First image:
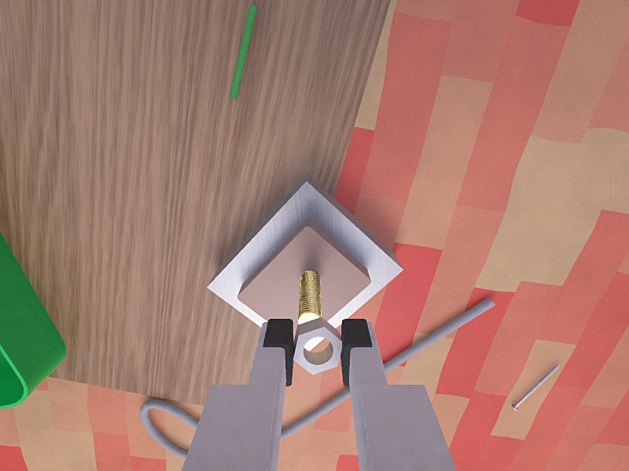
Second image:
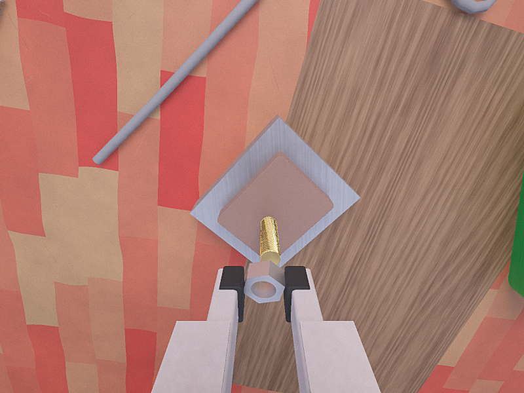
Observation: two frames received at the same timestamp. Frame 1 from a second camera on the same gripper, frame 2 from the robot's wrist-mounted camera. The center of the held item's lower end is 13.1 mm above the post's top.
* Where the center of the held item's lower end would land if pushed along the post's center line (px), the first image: (315, 321)
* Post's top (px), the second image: (270, 259)
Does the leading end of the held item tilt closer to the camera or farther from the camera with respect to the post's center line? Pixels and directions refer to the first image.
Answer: Farther
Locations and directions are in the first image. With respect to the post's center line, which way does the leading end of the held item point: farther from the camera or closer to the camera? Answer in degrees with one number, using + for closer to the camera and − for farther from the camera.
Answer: -11
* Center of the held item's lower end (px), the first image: (315, 339)
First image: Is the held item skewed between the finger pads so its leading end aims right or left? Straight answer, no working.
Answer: Left
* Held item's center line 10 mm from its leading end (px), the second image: (263, 289)
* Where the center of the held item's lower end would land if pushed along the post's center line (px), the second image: (265, 259)
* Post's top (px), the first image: (309, 322)
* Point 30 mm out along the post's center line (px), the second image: (272, 295)
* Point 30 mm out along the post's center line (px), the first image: (308, 367)
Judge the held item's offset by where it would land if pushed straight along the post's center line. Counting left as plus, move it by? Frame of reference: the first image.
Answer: 3.0 mm
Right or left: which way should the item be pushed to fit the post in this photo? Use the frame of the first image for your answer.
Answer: It should be pushed to the left.
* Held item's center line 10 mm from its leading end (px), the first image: (318, 350)
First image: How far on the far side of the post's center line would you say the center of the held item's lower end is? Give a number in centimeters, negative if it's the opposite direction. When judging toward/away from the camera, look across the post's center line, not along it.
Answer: -0.05
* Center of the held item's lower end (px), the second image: (265, 274)
